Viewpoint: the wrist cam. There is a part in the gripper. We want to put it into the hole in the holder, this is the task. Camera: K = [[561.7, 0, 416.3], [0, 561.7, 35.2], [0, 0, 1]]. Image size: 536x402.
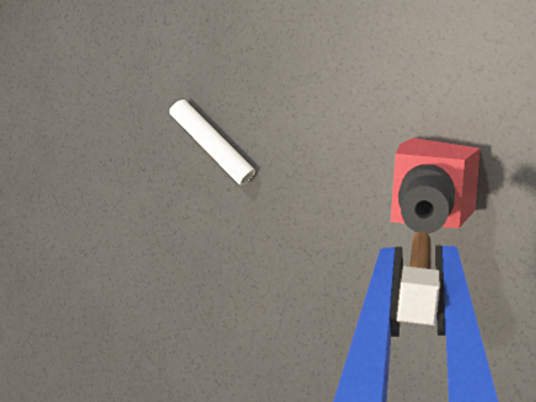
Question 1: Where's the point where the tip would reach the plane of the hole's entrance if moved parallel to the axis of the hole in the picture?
(425, 215)
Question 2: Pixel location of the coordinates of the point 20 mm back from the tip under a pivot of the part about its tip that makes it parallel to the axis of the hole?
(417, 272)
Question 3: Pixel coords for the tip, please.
(421, 240)
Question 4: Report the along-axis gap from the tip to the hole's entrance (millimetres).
20.9
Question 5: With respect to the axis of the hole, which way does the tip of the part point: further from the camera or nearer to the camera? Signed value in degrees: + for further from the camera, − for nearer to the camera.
3
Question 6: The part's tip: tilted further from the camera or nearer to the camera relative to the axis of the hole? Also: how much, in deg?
3 deg further
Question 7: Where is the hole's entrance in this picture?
(424, 209)
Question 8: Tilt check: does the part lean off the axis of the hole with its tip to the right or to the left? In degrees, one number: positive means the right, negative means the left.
-2
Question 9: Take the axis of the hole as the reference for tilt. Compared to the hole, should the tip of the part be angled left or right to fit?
Right.
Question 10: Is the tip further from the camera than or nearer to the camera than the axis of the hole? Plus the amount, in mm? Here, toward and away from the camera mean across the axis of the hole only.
1.7 mm further
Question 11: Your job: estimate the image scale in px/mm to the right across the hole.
3.2
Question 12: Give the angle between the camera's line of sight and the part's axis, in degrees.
19
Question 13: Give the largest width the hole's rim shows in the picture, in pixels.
18
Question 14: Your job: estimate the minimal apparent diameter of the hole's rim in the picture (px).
18
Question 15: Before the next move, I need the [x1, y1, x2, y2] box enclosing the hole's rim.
[415, 200, 433, 219]
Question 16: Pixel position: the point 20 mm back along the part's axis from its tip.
(420, 268)
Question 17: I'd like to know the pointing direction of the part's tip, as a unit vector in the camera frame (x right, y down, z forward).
[0.03, 0.03, 1.00]
